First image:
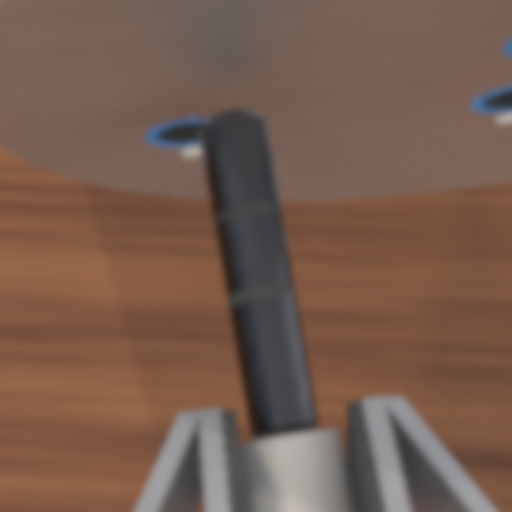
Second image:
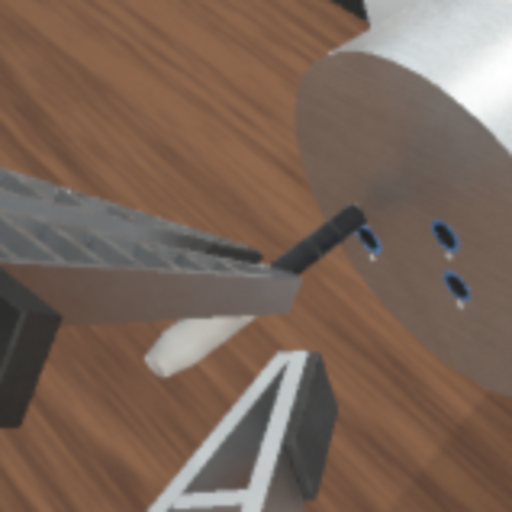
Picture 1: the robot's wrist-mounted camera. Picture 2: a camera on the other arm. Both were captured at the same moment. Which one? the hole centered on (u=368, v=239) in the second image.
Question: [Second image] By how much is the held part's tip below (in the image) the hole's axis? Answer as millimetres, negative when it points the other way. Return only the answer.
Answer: -6.7
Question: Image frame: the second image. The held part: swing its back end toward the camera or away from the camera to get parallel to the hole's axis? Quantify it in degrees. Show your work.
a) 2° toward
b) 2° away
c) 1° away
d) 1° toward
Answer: If it were straight, the held part would be seen about 64° from end-on
It's seen about 62° from end-on
Its back end leans 64 - 62 = 2° toward the camera, so its leading end points away from the camera
Answer: b
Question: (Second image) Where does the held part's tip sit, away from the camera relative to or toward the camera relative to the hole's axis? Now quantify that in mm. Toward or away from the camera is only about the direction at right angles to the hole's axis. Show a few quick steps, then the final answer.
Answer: The second image: leading end at x=359, y=212, hole at x=368, y=239
The first image: leading end at x=230, y=116, hole at x=191, y=132
Let g be the gap along the axis, d the offset away from the second image's camera, and s the offset downward in the second image
s ≈ -6.7 mm
In the second image it looks -2.3 mm out along the axis: 0.9 g + 0.43 d = -2.3
In the first image it looks 3.7 mm across the axis (right is positive): -0.77 d + 0.64 s = 3.7
Solving: g = 2.4 mm, d = -10.4 mm
Answer: 10.4 mm toward
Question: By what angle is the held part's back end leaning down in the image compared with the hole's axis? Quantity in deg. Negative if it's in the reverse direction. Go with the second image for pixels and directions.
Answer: 2
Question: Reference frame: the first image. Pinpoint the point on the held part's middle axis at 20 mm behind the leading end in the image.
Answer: x=267, y=330
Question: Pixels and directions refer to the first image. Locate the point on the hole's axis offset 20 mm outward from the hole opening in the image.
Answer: x=213, y=331
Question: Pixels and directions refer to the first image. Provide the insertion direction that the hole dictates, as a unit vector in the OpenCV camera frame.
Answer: [-0.11, -0.99, 0.08]
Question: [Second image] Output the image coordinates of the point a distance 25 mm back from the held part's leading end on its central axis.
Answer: x=286, y=268
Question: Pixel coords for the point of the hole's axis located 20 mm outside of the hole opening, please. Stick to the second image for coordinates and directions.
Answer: x=309, y=280
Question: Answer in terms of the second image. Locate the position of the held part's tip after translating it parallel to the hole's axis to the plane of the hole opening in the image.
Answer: x=367, y=207
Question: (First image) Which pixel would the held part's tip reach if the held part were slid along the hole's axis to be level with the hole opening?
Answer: x=227, y=90
